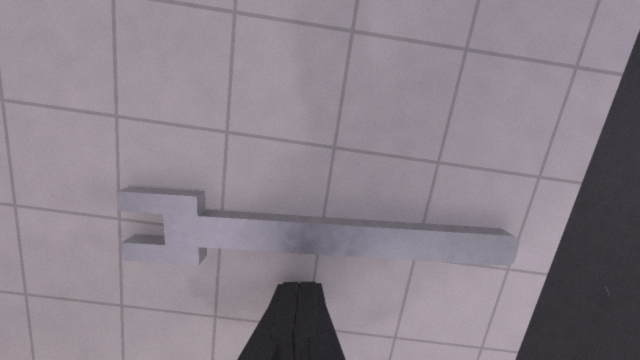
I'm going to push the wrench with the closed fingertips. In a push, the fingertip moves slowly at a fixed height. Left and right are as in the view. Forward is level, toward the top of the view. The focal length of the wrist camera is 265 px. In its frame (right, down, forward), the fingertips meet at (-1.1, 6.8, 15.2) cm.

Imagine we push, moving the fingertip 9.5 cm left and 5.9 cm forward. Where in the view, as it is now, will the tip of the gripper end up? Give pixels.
(115, 201)

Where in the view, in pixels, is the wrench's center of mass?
(303, 234)

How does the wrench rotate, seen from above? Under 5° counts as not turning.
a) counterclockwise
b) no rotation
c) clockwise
c
